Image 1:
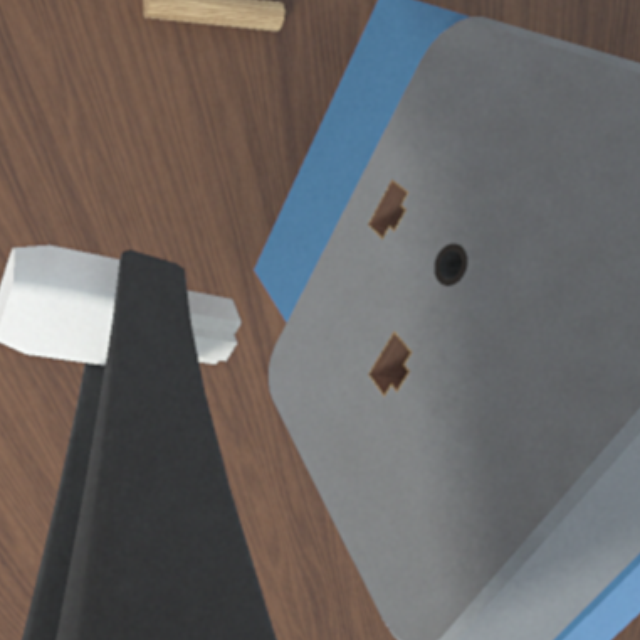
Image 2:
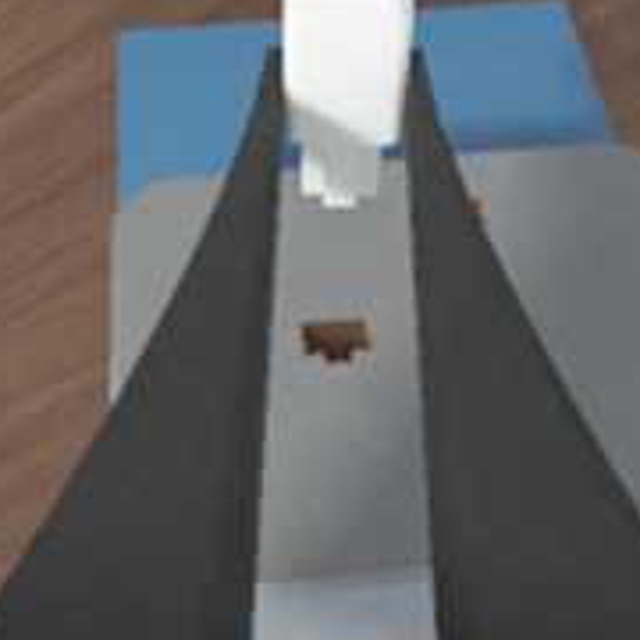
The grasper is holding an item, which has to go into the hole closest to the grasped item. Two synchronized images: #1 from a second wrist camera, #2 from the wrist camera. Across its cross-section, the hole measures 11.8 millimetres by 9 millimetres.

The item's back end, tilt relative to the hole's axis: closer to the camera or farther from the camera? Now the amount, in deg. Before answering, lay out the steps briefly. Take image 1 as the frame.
If it were straight, the item would be seen about 64° from end-on
It's seen about 62° from end-on
Its back end leans 64 - 62 = 2° closer to the camera, so its tip points farther from the camera
Final answer: Closer, 2 degrees
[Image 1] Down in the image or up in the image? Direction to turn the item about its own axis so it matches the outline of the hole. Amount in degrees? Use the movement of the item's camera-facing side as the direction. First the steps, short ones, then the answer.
Across its tip, its midline runs from [213, 352] to [237, 310]
Matched to the hole, that would run from [214, 354] to [236, 308]
So it's rolled about 7° down in the image
Final answer: Up, 7 degrees
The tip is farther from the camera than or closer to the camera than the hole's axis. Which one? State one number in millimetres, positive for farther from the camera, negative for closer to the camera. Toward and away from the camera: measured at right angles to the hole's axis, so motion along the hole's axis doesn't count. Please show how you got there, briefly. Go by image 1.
Image 1: tip at [225, 332], hole at [389, 363]
Image 2: tip at [339, 179], hole at [336, 336]
Let g be the gap along the axis, d the offset away from image 1's camera, and s the offset downward in image 1
s ≈ -1.1 mm
In image 1 it looks 31.1 mm out along the axis: 0.76 g + 0.65 d = 31.1
In image 2 it looks 0.3 mm across the axis (right is positive): -0.65 d - 0.76 s = 0.3
Solving: g = 40.2 mm, d = 0.8 mm
Final answer: 0.8
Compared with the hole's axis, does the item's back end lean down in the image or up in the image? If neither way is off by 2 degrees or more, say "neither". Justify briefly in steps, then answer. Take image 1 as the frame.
Tip at [225, 332]
30 mm back along its center line: [80, 306]
If it were straight, that would be at [78, 308]
The difference has a component of 1.5 px up in the image
At about 5.54 px/mm, that's 1.5 / 5.54 = 0.3 mm
Its back end leans asin(0.3 / 30) = 1° that way, so its tip points down in the image
Final answer: neither
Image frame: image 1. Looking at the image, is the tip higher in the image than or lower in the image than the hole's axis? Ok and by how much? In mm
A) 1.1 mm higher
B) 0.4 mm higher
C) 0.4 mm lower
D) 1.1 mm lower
A
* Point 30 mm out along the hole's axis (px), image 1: [270, 344]
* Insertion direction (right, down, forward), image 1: [0.92, 0.19, 0.34]
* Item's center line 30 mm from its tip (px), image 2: [346, 40]
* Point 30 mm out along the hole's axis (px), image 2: [337, 227]
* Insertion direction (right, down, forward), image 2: [0.00, 0.72, 0.69]
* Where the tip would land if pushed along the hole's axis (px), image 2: [337, 330]
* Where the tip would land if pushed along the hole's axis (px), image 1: [387, 358]
